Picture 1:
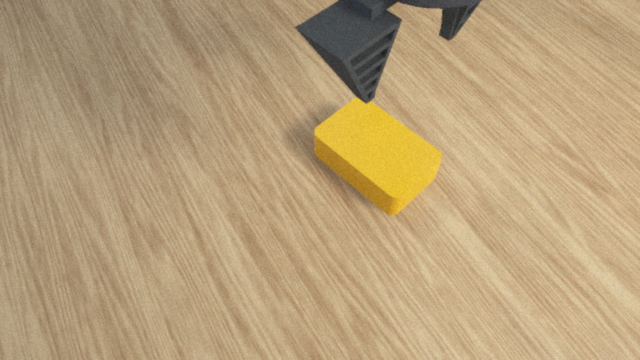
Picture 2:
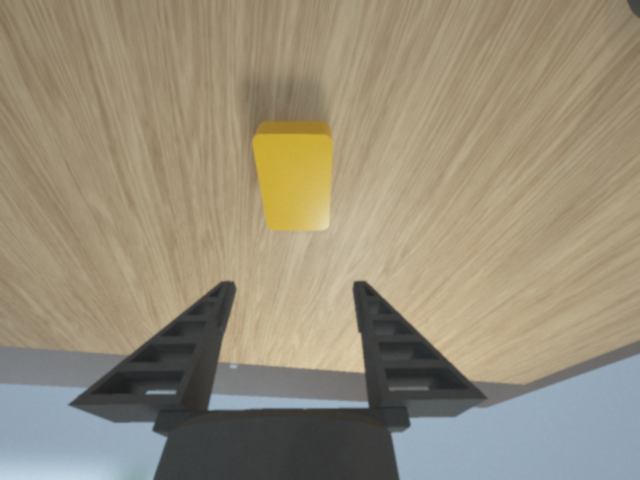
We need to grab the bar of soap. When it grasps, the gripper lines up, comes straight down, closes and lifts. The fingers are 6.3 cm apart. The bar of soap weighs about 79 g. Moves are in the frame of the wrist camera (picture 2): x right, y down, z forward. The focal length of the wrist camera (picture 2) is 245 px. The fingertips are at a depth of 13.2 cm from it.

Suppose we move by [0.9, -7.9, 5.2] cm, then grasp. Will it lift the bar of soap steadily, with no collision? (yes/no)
no
